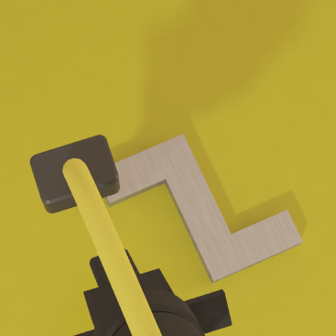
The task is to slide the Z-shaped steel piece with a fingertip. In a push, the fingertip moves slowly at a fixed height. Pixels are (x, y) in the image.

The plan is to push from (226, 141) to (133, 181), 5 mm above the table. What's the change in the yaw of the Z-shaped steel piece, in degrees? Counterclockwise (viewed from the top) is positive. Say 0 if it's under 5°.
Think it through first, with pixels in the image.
In the image, it goes mostly left.
The center of mass is at (197, 208).
The push's line passes above the center of mass.
Pushing left, above the center of mass, turns it counterclockwise.
Answer: 42
